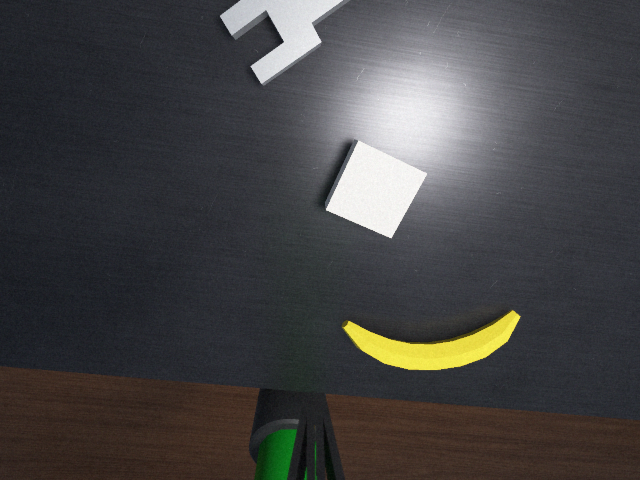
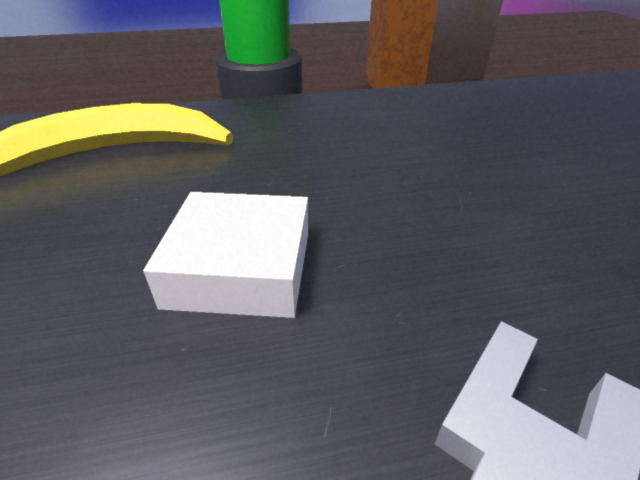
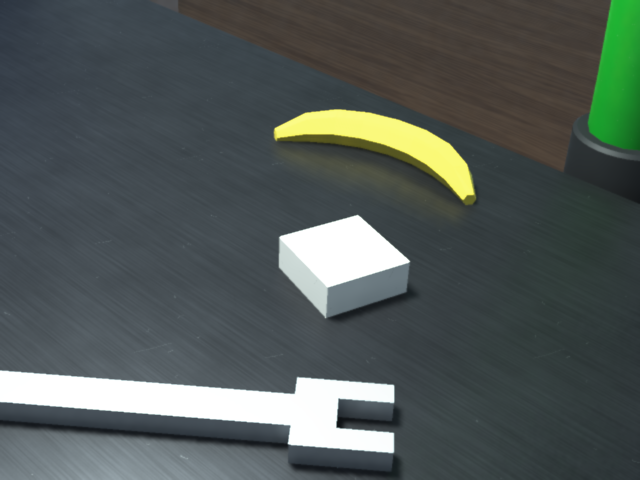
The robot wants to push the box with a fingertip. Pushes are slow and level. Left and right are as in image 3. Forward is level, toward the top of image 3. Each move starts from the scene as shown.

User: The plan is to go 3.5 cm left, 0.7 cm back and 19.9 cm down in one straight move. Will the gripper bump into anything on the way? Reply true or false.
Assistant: true

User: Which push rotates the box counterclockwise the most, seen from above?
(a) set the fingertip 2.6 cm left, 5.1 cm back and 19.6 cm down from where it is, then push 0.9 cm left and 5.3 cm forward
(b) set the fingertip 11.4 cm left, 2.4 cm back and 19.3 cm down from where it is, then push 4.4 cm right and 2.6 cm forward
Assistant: (a)

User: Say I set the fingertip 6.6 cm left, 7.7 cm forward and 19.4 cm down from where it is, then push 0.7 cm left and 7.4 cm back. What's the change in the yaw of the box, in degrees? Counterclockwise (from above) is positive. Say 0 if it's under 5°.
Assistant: 33

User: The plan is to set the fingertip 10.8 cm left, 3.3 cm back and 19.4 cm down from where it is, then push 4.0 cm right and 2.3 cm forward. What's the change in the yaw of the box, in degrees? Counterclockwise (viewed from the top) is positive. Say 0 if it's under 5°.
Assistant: 10

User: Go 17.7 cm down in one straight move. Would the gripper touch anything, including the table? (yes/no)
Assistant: no

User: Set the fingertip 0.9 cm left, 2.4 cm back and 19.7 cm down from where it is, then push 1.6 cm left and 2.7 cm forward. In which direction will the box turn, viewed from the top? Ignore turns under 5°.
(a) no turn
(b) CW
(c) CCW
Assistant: c
